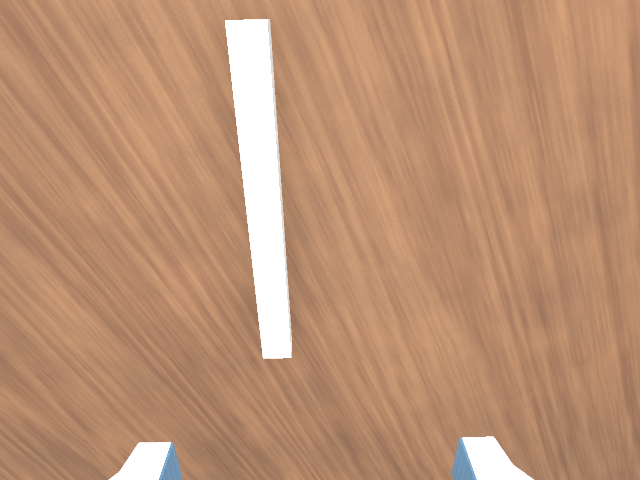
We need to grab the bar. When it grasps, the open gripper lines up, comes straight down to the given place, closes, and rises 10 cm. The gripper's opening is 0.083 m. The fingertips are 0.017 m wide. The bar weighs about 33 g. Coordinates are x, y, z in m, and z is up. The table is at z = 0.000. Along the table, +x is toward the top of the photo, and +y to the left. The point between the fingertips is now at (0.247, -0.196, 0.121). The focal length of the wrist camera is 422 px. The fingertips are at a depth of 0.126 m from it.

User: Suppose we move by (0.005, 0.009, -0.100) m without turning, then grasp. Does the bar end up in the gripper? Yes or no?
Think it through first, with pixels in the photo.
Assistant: Open fingertips: (215, 270) and (380, 268)
Their height above the table: 0.020 m
Way in: clear.
Between the pads: nothing. They close 0.008 m short of it.
Answer: No
